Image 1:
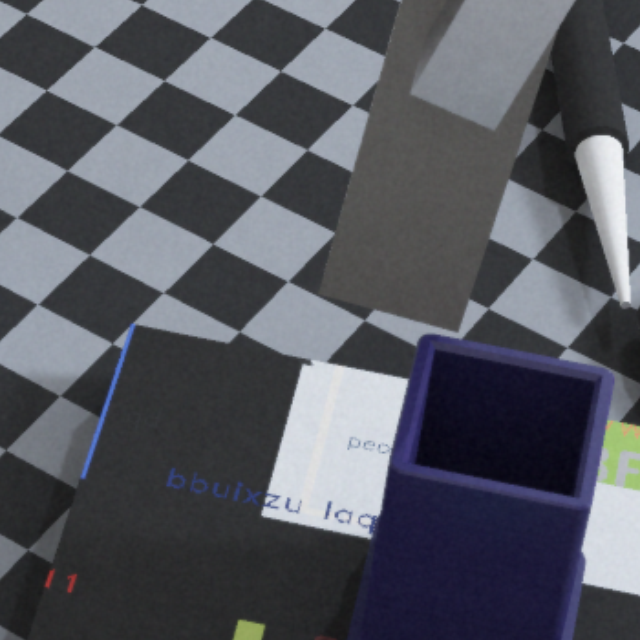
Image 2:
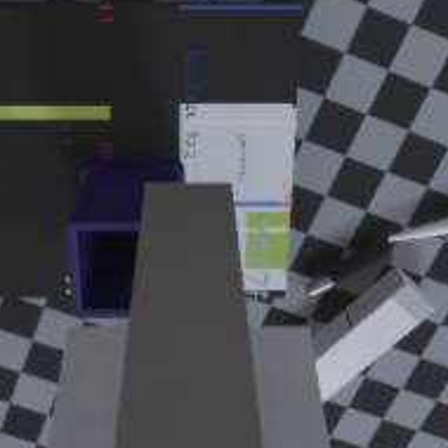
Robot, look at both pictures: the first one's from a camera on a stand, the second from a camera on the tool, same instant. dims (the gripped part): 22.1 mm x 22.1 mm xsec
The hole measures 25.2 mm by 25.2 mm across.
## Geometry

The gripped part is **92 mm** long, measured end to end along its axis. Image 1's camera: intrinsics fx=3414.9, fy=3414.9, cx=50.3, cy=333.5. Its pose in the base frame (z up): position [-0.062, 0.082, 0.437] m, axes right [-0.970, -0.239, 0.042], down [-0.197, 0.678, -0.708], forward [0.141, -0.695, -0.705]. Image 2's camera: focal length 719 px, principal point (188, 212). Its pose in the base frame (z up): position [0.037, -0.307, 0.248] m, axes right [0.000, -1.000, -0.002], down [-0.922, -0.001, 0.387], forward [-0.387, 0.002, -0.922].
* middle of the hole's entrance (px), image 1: (503, 417)
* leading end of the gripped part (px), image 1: (400, 265)
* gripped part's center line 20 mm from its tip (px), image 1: (428, 172)
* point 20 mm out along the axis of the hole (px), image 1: (521, 324)
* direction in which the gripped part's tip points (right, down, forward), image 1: [-0.14, 0.69, 0.71]
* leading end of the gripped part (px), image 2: (188, 219)
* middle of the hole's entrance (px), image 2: (122, 272)
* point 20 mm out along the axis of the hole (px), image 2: (116, 307)
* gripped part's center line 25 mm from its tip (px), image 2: (188, 272)
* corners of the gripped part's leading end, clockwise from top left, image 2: (145, 182), (231, 182), (229, 255), (147, 255)
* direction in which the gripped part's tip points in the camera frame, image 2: [0.00, -0.48, 0.88]
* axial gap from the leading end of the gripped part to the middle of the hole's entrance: 9.3 mm
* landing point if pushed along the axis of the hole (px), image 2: (188, 206)
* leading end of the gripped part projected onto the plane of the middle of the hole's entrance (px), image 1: (393, 308)
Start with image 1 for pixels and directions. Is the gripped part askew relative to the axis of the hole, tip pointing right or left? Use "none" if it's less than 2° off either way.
left
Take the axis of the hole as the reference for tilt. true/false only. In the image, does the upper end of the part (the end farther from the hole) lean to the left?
false
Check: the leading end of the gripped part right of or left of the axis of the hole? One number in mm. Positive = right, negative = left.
-19.6
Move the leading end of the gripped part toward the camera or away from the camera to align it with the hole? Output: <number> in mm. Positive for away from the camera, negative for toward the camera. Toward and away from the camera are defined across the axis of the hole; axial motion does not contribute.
-19.6
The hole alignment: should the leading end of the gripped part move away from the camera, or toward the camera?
toward
